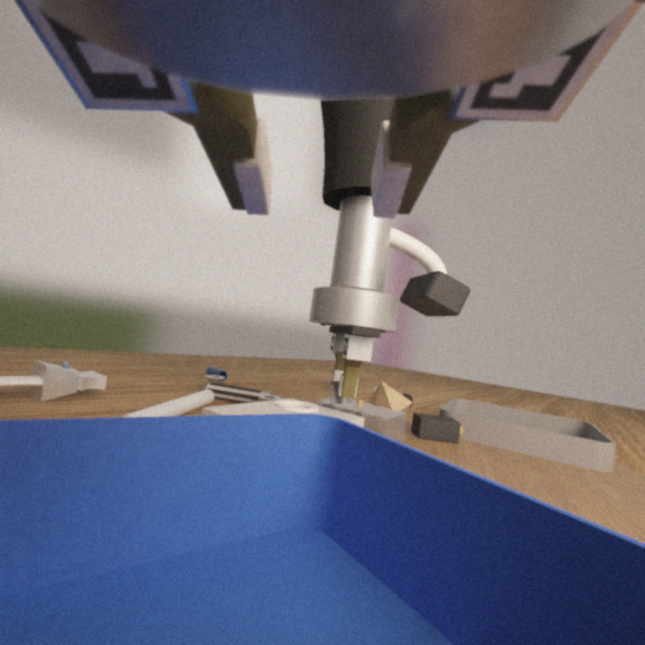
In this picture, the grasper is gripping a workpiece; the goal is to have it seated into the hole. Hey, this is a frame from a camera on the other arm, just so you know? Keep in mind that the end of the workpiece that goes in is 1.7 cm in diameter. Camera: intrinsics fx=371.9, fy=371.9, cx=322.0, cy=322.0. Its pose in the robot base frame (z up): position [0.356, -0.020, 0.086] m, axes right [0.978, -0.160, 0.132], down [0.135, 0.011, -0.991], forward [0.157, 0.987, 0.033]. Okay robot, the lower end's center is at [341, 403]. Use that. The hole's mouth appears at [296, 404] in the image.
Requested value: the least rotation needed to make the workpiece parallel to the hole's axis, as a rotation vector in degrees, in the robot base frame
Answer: [9, 9, 0]
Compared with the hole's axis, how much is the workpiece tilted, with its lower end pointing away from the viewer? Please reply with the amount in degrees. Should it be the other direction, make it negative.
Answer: -7.2
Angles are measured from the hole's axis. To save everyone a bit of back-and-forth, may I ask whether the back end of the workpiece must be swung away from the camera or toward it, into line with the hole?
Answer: Toward
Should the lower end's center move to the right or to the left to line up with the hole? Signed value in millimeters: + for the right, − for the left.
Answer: -33.5
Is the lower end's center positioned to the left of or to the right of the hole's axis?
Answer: right
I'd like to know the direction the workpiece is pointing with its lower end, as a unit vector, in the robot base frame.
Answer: [0.15, -0.15, -0.98]
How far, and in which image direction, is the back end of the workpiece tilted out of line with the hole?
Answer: 10.2° to the left
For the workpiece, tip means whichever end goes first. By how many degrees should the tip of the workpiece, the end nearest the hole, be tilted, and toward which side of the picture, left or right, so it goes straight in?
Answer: 10.2° to the left
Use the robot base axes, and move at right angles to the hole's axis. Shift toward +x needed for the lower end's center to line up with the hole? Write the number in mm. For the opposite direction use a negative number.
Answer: -33.3
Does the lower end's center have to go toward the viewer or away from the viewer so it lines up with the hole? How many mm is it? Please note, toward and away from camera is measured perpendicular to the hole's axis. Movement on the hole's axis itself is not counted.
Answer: Can't tell exactly from this view: probably between 9.0 mm toward and 7.0 mm away. A closer look or another angle would help.
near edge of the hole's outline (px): [295, 407]
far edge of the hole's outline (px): [298, 402]
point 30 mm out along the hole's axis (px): [302, 365]
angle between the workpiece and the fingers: 12.4°
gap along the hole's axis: 5.1 mm
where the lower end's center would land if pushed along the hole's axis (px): [340, 410]
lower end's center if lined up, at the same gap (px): [297, 397]
